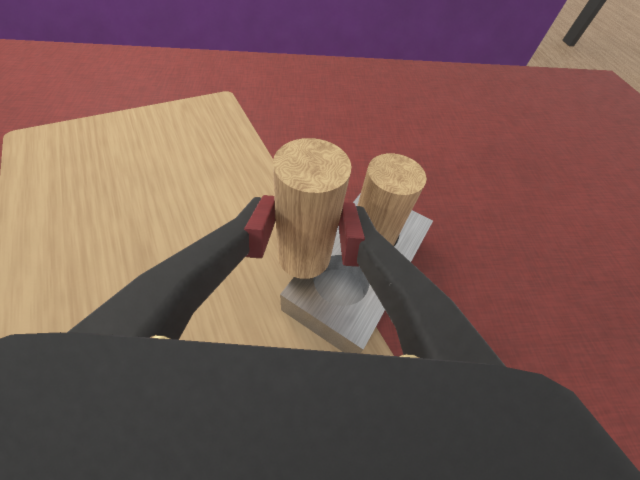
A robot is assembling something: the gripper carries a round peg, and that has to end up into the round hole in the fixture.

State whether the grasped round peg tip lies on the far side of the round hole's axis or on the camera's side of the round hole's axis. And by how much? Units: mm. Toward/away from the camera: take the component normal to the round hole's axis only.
far side, 7 mm
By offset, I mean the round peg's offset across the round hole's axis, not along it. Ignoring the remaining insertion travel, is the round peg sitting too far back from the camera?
Yes.
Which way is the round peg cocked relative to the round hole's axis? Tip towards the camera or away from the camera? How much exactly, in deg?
0°
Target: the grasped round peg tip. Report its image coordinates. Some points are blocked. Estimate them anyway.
(304, 254)
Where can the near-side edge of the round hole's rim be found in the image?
(338, 305)
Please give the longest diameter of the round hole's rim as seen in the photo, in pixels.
57 px
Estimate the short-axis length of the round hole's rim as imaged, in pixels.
50 px
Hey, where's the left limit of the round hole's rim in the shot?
(313, 273)
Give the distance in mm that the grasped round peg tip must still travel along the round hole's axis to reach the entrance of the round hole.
8 mm
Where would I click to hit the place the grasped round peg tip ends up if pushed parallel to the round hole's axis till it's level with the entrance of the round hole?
(303, 261)
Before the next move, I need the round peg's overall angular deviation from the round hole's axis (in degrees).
1°
